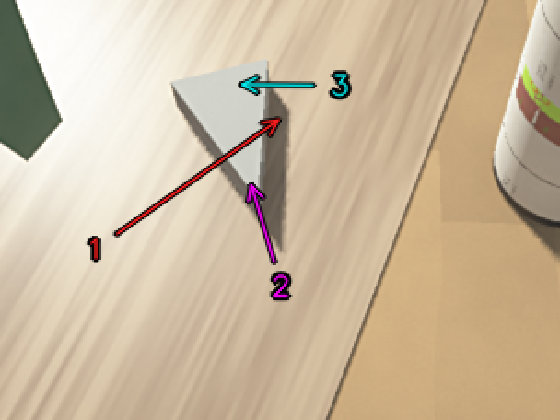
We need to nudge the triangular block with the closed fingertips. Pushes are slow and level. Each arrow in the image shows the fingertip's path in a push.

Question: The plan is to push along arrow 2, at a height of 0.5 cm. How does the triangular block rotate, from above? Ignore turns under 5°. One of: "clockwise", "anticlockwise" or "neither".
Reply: neither
